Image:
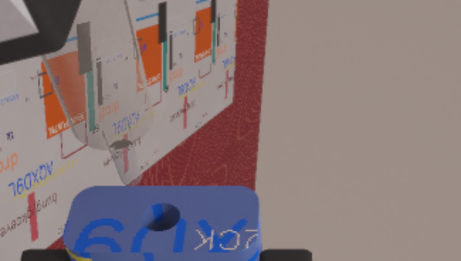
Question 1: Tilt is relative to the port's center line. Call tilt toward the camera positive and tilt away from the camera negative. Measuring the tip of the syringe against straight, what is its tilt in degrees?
-13°
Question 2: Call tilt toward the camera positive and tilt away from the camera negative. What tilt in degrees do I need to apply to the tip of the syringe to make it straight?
+13°
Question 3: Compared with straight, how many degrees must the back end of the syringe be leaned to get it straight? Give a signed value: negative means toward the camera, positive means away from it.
+13°
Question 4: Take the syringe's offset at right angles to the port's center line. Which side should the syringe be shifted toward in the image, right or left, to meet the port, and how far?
Right, 3.1 mm
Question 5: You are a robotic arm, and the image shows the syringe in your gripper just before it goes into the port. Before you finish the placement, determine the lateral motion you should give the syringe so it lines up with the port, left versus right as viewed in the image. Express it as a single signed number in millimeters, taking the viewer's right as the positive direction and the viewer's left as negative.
+3.1 mm
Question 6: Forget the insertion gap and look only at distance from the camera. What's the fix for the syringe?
Move it toward the camera.
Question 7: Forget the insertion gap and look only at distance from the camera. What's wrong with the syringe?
Too far from the camera.
